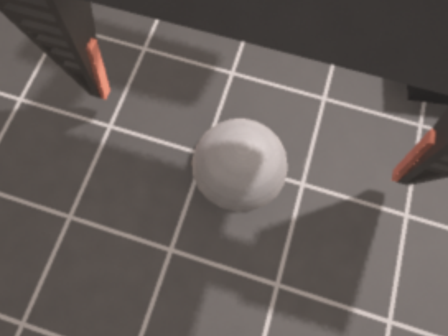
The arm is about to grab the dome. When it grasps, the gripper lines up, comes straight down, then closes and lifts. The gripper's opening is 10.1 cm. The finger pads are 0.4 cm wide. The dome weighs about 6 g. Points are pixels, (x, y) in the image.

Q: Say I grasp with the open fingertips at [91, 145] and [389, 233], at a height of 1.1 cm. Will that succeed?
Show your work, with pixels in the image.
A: Way in: clear.
The fingers overlap it by 0.2 cm from their tips.
They only catch its edge, so the first finger pushes it aside.
Answer: No.
